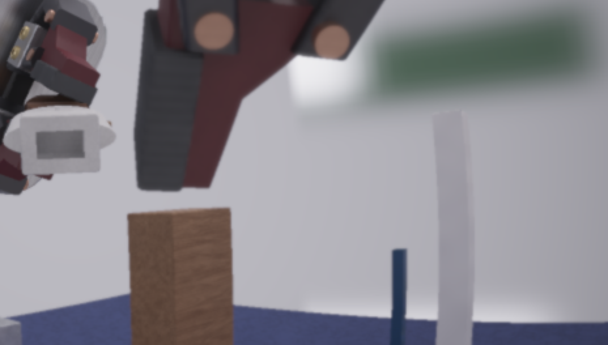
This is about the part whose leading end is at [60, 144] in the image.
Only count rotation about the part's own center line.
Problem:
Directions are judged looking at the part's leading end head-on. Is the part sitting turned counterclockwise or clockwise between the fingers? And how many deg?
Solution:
Counterclockwise, 27°
